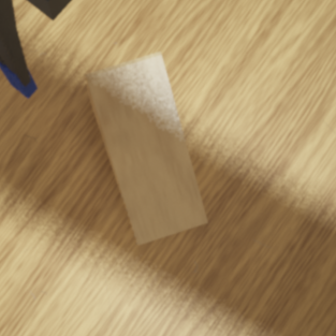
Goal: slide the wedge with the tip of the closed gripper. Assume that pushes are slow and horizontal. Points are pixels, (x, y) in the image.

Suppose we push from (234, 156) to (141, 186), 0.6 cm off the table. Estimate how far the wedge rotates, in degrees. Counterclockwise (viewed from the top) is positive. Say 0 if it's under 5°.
-38
